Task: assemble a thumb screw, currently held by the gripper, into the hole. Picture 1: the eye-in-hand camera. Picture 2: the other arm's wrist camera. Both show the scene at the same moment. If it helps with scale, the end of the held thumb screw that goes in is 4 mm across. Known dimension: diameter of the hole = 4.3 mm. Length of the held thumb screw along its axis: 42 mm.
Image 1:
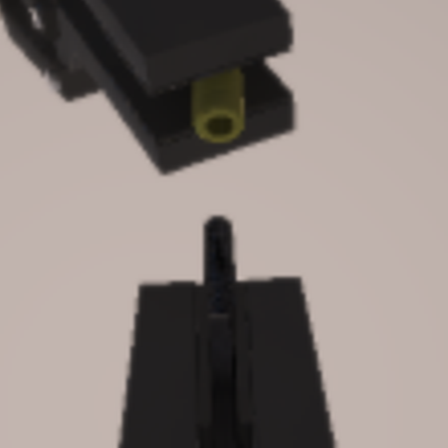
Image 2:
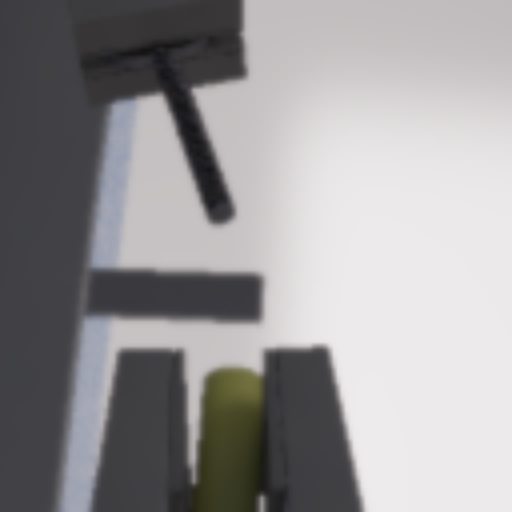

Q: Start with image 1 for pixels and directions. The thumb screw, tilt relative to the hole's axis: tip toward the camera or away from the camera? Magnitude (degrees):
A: Away, 19°
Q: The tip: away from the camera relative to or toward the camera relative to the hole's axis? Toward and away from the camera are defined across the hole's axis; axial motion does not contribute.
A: Toward
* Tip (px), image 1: (217, 227)
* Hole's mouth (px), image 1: (219, 126)
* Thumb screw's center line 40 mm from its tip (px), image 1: (225, 418)
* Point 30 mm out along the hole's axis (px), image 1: (228, 286)
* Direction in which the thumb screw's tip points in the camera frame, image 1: [0.02, -0.62, 0.78]
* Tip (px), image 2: (222, 216)
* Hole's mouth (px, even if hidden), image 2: (235, 379)
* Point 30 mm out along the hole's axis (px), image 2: (249, 174)
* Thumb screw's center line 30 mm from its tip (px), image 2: (163, 54)
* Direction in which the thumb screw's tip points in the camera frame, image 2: [0.25, 0.88, -0.40]
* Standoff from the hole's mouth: 22 mm
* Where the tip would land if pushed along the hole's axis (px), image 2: (208, 374)
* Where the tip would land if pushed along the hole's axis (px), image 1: (212, 112)
